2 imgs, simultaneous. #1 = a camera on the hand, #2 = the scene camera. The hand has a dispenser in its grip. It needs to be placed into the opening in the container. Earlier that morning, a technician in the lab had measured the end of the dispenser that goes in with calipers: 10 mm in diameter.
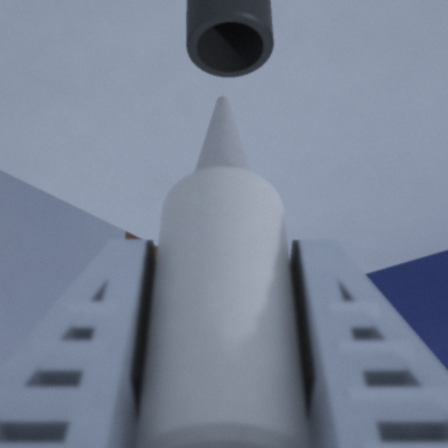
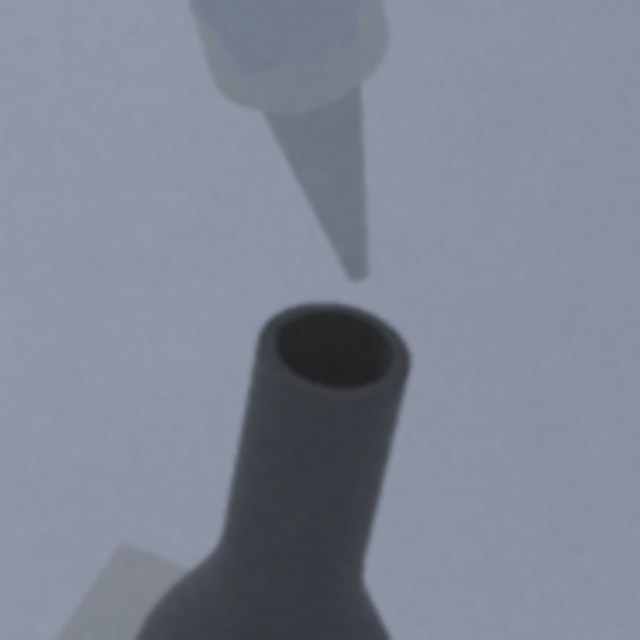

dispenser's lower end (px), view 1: (222, 101)
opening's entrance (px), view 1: (230, 48)
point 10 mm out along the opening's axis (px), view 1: (231, 96)
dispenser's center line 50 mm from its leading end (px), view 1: (222, 362)
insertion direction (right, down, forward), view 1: [-0.02, -0.91, 0.40]
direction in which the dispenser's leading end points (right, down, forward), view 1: [0.00, -0.72, 0.69]
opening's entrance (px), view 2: (334, 349)
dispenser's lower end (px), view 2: (358, 273)
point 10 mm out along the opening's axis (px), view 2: (351, 270)
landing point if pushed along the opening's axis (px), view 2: (340, 359)
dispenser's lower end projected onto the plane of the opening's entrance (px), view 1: (221, 49)

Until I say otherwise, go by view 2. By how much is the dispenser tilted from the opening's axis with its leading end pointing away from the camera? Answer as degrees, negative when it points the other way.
7.6

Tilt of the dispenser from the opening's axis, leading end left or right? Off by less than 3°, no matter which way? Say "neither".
right

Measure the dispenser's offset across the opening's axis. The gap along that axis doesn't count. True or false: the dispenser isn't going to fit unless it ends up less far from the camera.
False
